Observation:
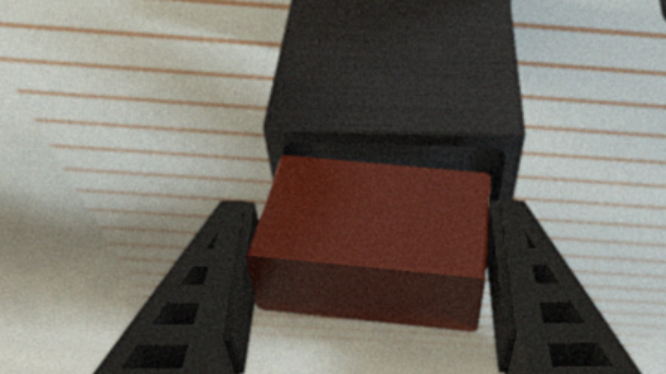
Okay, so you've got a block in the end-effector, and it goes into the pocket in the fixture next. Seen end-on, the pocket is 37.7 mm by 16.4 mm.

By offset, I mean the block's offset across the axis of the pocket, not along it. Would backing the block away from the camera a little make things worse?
No
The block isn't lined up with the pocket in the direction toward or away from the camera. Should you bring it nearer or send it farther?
Farther
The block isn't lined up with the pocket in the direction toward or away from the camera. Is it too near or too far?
Too near
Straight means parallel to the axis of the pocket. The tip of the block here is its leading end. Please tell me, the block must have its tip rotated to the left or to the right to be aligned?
To the left.
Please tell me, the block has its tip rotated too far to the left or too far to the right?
Too far to the right.
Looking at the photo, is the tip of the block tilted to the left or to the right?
To the right.
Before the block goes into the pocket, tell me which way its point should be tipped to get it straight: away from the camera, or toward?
Toward
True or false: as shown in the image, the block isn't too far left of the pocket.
False
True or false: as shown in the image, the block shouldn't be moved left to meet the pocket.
True
